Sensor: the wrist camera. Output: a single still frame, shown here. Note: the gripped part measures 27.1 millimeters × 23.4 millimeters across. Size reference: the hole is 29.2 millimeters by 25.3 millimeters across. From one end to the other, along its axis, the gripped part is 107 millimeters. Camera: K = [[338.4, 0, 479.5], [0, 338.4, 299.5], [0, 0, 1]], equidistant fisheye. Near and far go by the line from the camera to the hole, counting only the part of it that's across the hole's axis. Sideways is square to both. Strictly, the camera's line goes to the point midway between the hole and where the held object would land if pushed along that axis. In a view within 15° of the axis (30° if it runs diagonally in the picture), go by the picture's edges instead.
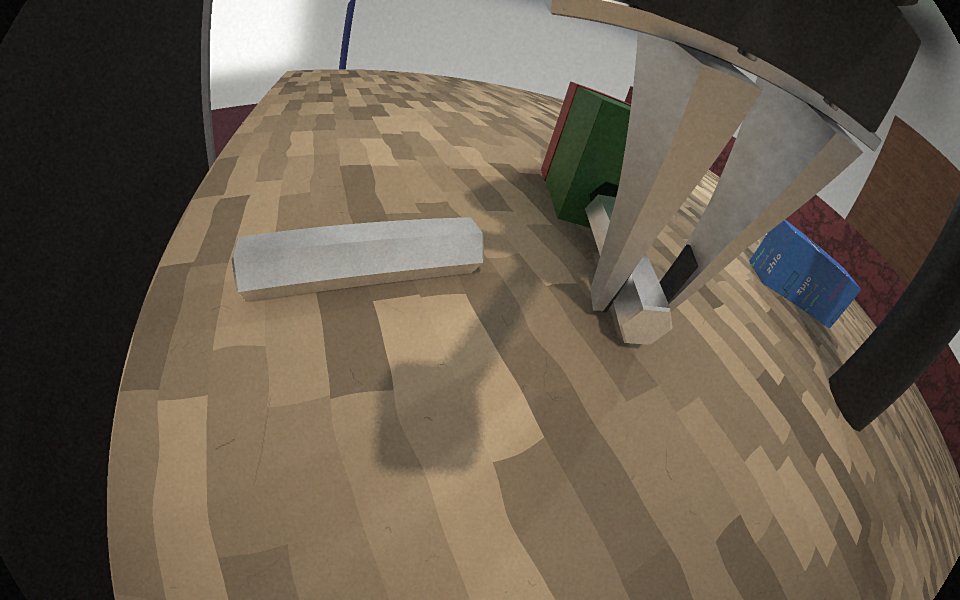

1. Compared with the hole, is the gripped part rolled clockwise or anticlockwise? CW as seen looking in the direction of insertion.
Anticlockwise
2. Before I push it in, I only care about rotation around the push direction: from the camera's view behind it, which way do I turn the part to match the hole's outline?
Clockwise
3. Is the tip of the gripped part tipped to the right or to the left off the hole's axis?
Right
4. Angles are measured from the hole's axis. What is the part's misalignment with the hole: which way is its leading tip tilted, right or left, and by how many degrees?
Right, 3 degrees
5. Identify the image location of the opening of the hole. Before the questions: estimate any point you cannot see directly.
(608, 201)
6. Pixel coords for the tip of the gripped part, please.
(603, 210)
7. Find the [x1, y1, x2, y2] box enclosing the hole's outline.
[589, 183, 625, 218]
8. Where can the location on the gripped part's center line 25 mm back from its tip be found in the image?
(611, 229)
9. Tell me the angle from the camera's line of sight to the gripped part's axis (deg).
30
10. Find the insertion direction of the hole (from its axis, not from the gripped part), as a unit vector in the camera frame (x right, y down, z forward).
[0.06, -0.67, 0.74]
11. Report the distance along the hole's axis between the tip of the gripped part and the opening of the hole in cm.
0.98 cm
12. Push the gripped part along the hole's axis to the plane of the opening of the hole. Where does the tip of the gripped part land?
(600, 204)
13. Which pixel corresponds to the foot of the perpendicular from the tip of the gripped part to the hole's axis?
(611, 207)
